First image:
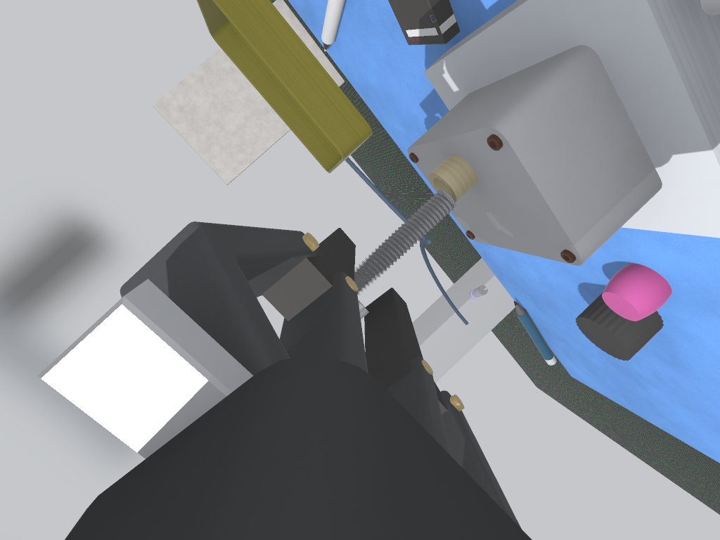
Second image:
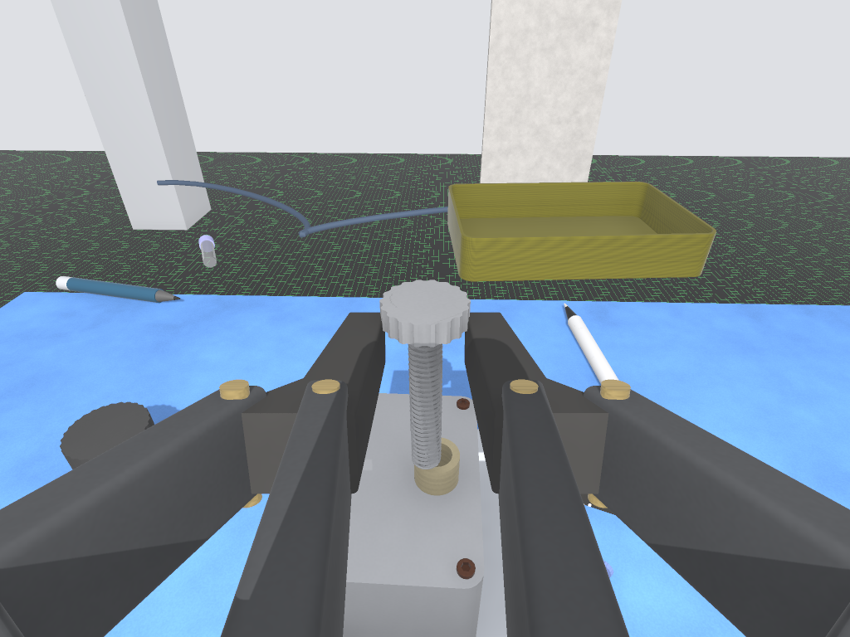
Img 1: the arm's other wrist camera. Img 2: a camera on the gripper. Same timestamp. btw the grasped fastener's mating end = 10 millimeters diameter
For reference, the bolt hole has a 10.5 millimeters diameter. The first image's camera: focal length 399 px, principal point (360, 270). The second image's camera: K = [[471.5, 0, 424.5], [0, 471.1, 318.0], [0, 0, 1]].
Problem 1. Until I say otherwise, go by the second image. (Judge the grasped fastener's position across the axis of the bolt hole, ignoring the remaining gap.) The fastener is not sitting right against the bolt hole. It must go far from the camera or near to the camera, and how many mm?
Far from the camera, by 4 mm.

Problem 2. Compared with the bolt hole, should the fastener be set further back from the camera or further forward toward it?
Further back

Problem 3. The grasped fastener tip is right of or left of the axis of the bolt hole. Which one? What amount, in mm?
left, 4 mm

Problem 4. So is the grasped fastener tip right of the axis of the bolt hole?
no

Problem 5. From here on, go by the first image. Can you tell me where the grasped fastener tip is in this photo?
(447, 198)

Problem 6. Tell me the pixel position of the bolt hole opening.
(442, 188)

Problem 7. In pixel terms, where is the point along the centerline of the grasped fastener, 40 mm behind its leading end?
(374, 265)

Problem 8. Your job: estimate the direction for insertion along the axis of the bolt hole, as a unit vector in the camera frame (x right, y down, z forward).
[0.74, -0.67, 0.06]

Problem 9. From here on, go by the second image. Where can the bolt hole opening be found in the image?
(436, 454)

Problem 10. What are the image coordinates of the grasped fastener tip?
(426, 458)

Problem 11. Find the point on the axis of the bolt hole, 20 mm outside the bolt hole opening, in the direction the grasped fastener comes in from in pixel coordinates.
(437, 411)

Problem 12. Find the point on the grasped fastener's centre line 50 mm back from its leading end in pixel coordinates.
(425, 334)

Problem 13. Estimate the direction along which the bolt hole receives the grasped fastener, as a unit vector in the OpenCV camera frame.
[0.00, 0.84, 0.55]

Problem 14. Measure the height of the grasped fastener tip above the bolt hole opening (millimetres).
2 mm

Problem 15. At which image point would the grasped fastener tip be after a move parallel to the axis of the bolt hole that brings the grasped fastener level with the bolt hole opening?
(426, 462)

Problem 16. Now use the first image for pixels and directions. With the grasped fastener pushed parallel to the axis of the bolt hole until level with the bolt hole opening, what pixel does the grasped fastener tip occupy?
(451, 194)

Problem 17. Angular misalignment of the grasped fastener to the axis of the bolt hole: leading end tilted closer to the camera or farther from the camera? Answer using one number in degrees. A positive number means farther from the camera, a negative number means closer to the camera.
-0.9

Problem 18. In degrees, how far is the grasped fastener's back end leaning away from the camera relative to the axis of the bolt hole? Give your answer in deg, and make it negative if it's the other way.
0.9
